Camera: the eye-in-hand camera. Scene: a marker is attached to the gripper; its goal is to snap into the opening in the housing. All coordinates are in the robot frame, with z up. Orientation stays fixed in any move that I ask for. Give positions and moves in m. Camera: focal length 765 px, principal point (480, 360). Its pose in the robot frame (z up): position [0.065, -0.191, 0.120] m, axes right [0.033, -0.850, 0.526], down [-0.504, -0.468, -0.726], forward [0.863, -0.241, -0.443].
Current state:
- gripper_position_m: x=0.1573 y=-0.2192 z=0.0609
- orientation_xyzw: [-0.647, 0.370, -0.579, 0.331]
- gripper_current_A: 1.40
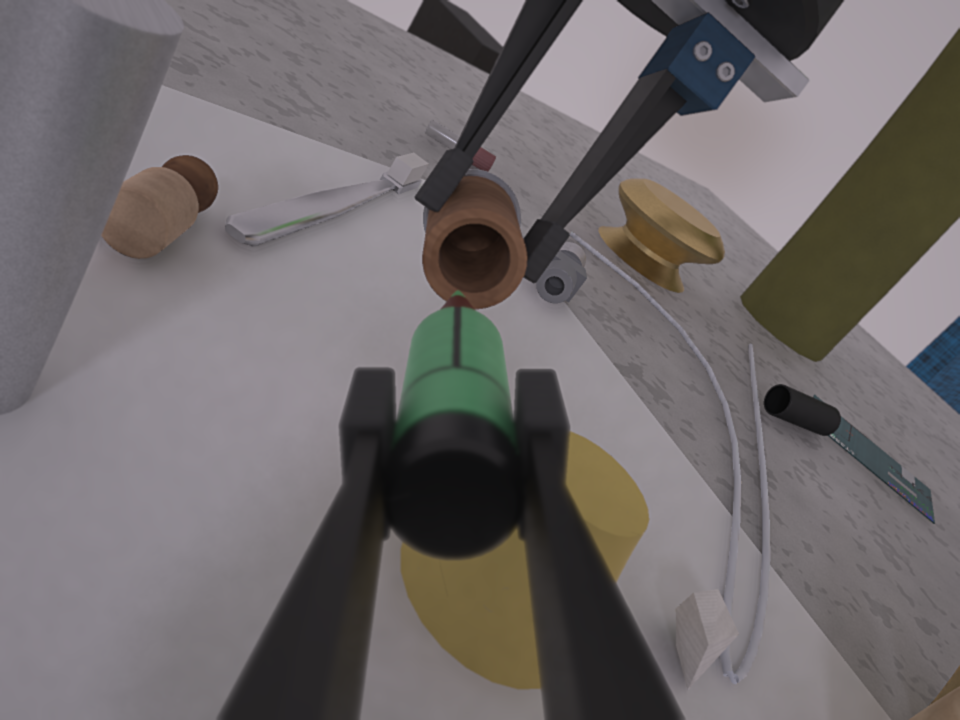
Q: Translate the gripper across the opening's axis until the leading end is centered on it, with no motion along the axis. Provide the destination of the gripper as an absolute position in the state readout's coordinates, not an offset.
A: x=0.1579 y=-0.2206 z=0.0664
